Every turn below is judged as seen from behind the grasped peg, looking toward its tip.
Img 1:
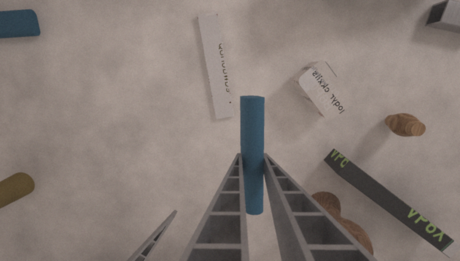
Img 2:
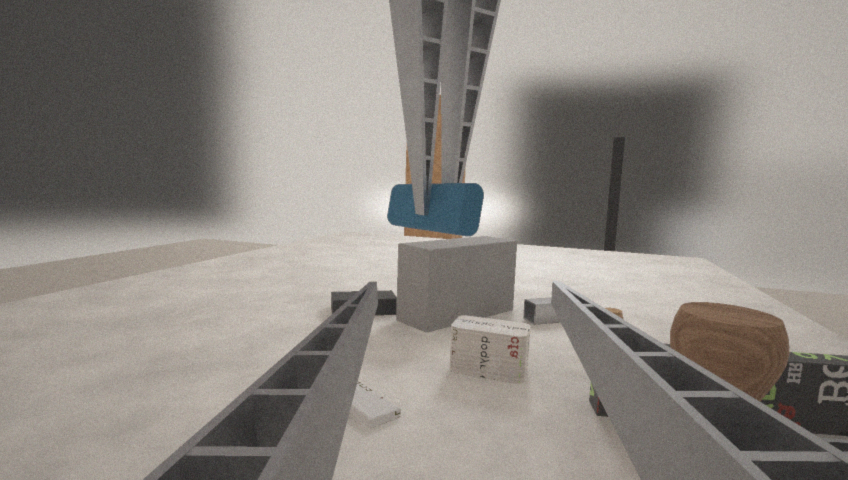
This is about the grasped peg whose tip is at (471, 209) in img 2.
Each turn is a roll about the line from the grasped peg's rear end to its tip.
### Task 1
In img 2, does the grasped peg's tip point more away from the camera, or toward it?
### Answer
toward
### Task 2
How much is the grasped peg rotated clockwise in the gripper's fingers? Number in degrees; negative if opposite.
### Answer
-10.0
